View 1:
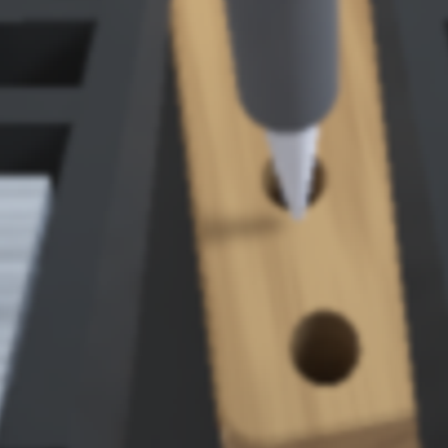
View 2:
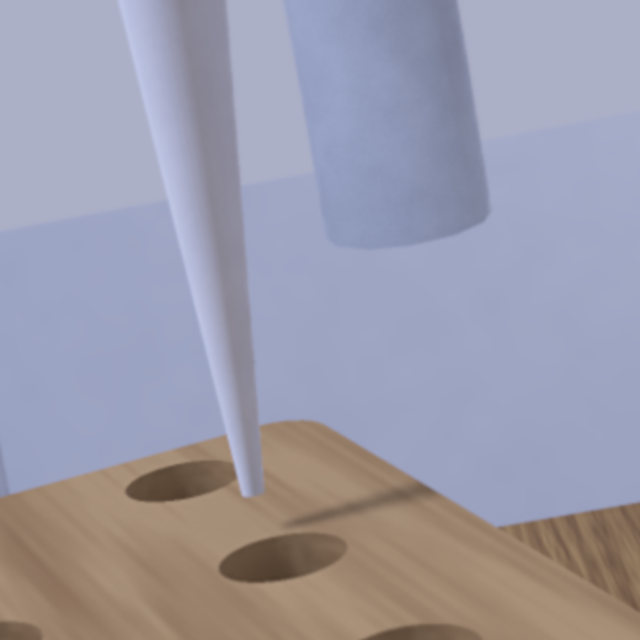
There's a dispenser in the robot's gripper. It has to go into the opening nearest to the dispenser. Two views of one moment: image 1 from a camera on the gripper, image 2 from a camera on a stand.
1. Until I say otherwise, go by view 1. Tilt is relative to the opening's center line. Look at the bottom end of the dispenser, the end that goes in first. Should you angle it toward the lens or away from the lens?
toward
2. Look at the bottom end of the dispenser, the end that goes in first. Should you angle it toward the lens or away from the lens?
toward
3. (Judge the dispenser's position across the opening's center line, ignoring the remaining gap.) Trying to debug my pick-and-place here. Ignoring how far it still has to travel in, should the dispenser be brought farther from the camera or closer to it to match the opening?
Farther
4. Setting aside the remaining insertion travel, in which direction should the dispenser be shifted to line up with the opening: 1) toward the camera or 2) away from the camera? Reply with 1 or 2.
2
